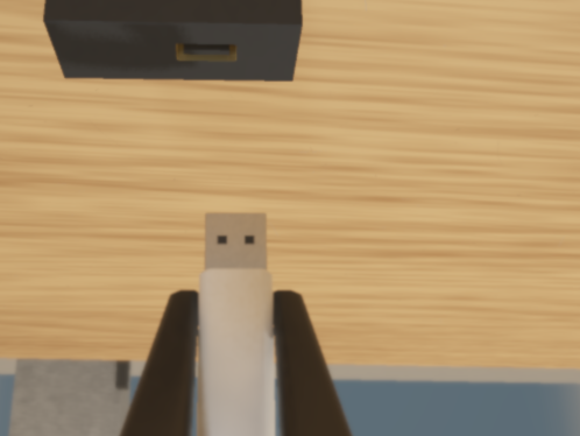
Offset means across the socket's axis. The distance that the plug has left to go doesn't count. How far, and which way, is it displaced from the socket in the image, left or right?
6.2 mm right
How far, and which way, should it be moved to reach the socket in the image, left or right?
6.2 mm left
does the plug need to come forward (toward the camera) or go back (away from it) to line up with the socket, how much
forward, 5.3 mm
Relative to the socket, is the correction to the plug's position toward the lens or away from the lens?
Toward the lens
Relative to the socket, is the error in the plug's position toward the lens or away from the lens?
Away from the lens
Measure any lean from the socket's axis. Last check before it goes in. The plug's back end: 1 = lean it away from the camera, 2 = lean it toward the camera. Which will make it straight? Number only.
2
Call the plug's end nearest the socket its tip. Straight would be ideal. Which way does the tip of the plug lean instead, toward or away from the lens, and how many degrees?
Toward the lens, 2°
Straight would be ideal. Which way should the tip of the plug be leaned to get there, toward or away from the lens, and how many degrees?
Away from the lens, 2°
